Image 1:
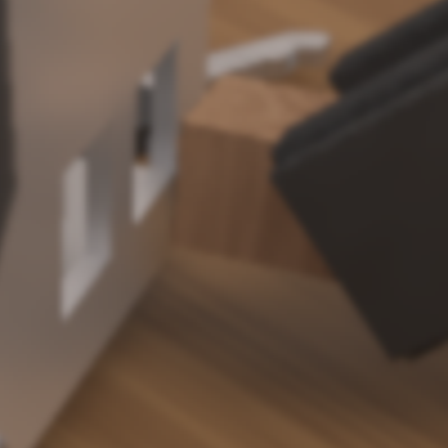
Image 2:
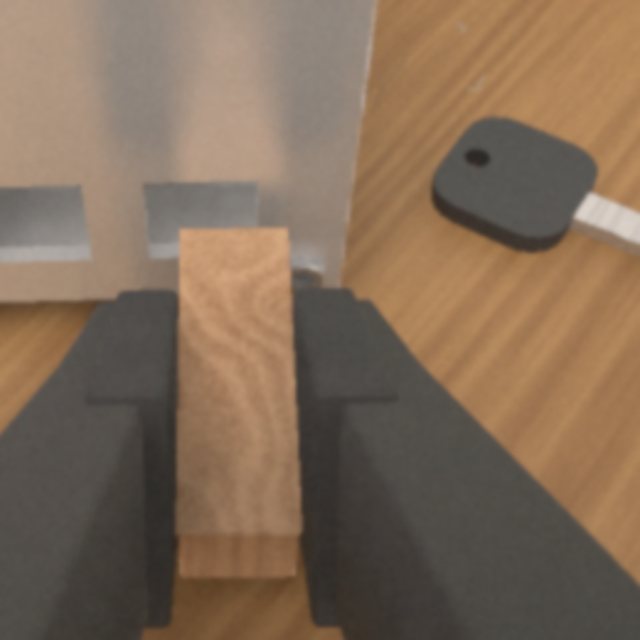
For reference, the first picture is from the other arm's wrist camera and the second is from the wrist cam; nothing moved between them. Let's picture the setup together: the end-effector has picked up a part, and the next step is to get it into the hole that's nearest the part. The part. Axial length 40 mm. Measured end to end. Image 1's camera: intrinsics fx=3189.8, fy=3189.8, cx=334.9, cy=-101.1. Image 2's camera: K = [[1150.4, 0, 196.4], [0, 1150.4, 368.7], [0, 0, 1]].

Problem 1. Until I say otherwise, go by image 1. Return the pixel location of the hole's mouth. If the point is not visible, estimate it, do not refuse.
[156, 130]
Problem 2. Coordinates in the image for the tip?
[194, 157]
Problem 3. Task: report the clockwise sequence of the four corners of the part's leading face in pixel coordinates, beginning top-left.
[220, 72], [207, 193], [167, 245], [180, 120]
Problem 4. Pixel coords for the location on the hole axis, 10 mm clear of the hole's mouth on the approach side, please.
[256, 143]
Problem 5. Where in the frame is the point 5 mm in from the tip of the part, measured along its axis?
[243, 168]
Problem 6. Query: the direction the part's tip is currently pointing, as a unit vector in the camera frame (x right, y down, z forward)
[-0.96, -0.19, 0.21]
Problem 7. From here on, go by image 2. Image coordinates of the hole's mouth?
[201, 220]
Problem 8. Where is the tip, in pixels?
[233, 258]
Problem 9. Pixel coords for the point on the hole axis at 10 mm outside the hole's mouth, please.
[202, 282]
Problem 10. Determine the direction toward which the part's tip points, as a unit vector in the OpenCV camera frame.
[0.00, -0.86, 0.50]
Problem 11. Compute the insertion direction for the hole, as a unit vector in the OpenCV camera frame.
[-0.02, -0.83, 0.56]
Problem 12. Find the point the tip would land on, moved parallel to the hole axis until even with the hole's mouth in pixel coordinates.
[232, 241]
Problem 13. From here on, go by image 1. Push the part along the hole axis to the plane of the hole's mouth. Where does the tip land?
[166, 154]
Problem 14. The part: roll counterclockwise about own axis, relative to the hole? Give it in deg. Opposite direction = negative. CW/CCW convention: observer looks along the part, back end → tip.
0
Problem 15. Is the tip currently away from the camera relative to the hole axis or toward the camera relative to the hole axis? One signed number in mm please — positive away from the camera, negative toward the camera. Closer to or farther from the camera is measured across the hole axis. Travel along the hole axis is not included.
5.3
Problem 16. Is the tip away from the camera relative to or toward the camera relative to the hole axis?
away
